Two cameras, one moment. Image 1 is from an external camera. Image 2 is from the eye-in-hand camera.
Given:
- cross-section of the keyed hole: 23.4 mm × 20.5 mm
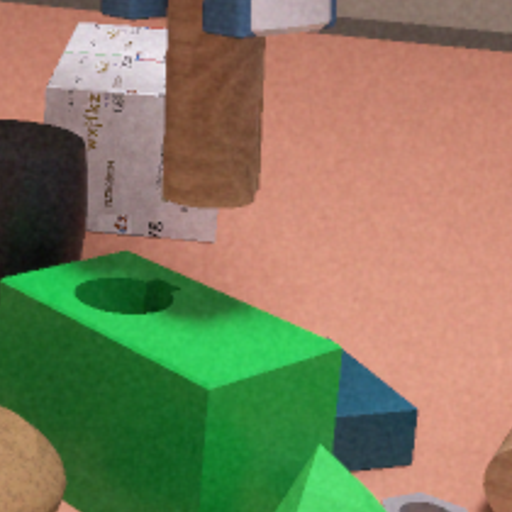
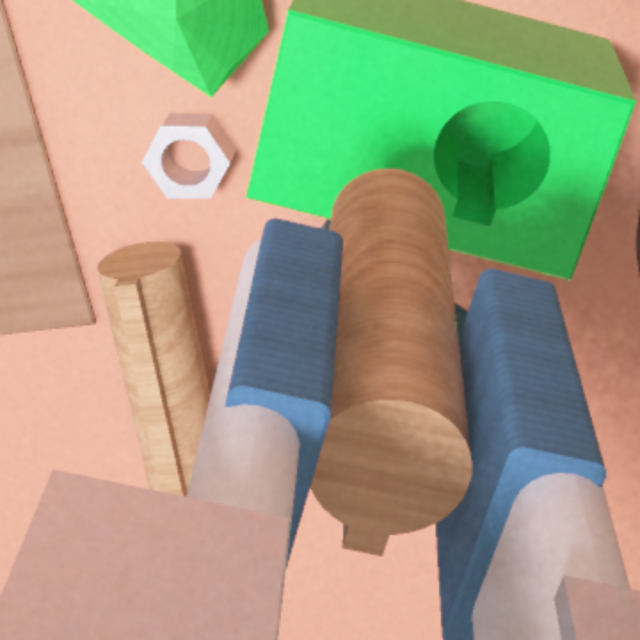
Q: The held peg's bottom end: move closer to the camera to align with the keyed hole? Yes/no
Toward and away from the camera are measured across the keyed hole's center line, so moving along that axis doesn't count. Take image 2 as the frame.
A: yes
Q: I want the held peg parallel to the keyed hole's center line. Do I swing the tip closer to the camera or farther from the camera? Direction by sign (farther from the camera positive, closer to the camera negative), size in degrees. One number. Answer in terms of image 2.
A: 0.8
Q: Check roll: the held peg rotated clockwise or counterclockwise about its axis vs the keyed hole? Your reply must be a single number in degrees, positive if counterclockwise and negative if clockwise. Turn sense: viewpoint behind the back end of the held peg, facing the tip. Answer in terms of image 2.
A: -0.4
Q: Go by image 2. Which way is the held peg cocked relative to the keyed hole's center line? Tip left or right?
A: left
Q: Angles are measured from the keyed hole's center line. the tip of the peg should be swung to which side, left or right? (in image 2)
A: right
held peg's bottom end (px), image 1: [208, 196]
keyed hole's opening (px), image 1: [123, 295]
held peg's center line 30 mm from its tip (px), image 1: [213, 45]
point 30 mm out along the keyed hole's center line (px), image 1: [133, 155]
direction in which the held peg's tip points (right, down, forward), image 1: [-0.01, 0.99, 0.16]
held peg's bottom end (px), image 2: [387, 221]
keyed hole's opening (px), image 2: [491, 156]
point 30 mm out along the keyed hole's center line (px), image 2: [497, 228]
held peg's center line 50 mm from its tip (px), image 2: [388, 401]
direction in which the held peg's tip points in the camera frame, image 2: [0.00, -0.41, 0.91]
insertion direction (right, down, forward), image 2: [0.06, -0.40, 0.91]
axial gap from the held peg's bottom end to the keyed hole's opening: 24.9 mm
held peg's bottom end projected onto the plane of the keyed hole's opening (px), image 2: [395, 162]
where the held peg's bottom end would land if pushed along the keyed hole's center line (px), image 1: [199, 316]
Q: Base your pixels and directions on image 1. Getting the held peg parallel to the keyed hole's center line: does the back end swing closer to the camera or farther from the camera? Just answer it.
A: closer
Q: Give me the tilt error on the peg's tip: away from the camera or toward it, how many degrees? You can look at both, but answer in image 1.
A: Toward the camera, 2.3°
